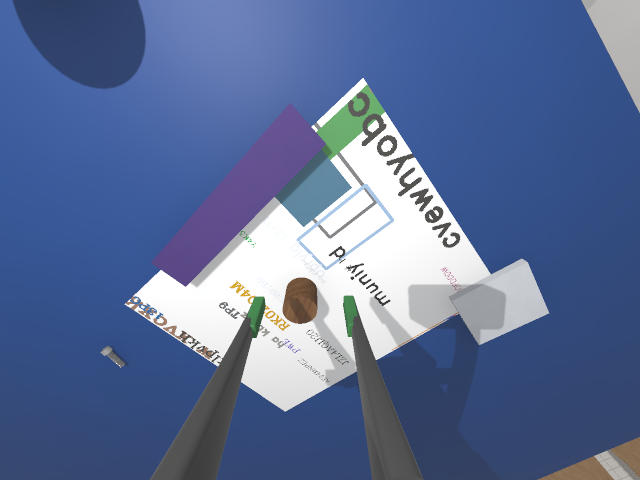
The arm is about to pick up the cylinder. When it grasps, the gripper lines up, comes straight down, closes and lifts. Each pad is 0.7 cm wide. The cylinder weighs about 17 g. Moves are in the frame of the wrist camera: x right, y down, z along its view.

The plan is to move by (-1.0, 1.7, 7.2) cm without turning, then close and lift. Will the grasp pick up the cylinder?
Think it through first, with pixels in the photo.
Open fingertips: (272, 299) and (326, 299)
Their height above the table: 2.0 cm
Way in: clear.
The fingers overlap it by 1.2 cm from their tips.
Width at the pads: 3.3 cm
Once gripped, the pads press on it head-on.
Weight: about 17 g
Center of mass: (300, 299), 0.3 cm horizontally from the middle of where it's gripped
The pads can hold that.
Answer: Yes.

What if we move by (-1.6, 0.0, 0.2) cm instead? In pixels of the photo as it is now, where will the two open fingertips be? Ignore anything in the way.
(243, 301) and (320, 300)

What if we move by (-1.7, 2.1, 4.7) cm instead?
(258, 311) and (319, 310)
